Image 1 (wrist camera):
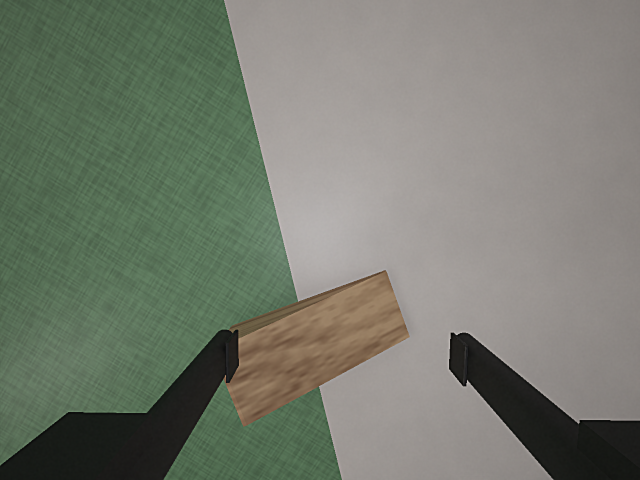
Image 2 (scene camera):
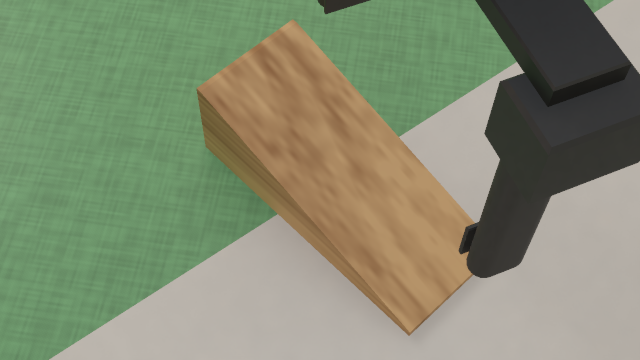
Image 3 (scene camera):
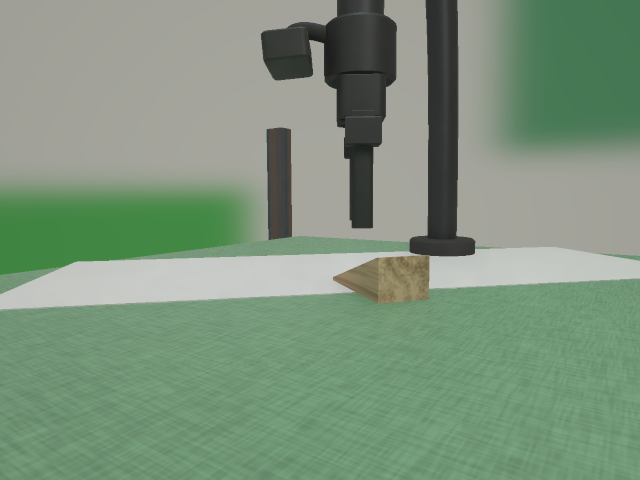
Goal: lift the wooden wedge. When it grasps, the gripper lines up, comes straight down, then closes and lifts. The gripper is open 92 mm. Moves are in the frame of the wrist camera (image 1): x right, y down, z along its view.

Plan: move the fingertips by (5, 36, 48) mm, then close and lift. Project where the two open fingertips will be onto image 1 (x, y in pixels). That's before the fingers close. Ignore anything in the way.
(268, 379) and (422, 381)

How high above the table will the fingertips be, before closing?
12 mm

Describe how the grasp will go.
A finger hits the wooden wedge on the way in.

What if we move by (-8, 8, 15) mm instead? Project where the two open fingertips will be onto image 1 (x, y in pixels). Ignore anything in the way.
(229, 353) and (418, 356)

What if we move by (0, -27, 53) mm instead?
(261, 273) and (412, 275)

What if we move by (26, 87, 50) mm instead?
(303, 462) and (456, 464)

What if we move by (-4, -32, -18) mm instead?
(216, 279) and (459, 281)
